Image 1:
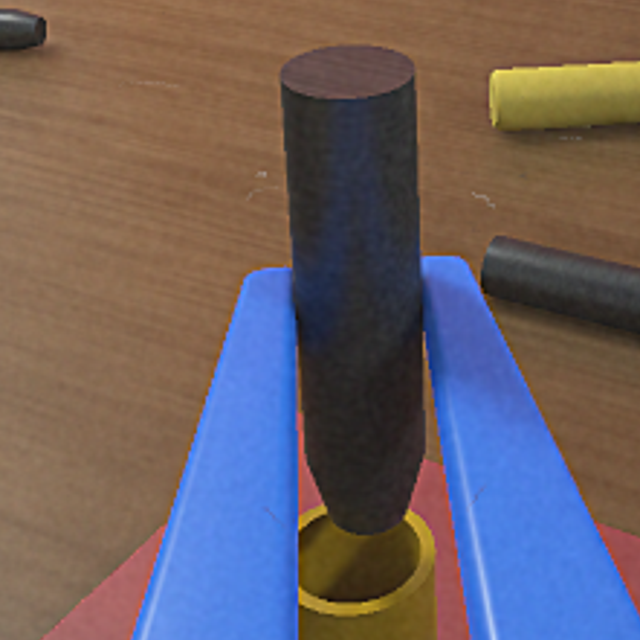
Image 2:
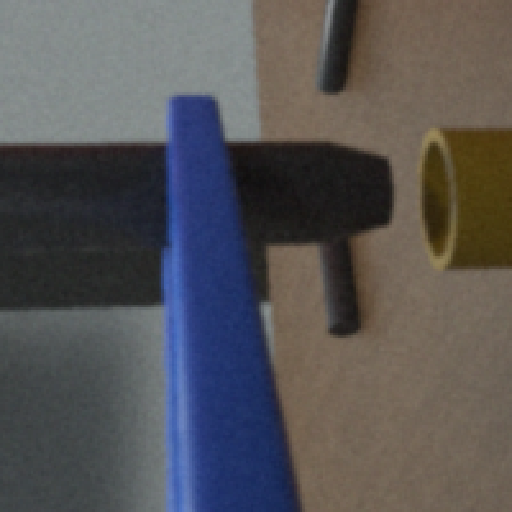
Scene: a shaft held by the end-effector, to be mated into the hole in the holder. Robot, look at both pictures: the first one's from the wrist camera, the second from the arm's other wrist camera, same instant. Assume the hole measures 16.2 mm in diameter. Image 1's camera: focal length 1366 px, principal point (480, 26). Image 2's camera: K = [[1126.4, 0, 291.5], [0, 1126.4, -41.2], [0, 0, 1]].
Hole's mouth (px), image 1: (354, 553)
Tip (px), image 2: (386, 190)
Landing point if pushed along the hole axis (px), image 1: (370, 556)
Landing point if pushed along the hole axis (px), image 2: (438, 190)
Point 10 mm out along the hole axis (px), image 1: (350, 485)
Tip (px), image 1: (368, 506)
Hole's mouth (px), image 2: (435, 198)
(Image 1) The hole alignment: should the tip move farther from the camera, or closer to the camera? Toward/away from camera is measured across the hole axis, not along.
Farther
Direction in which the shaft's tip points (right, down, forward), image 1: [0.01, 0.93, 0.37]
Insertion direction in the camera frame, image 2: [0.99, 0.01, 0.14]
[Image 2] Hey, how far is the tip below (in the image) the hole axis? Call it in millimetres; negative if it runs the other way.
-1.2
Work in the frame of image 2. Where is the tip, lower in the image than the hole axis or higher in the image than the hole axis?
Higher
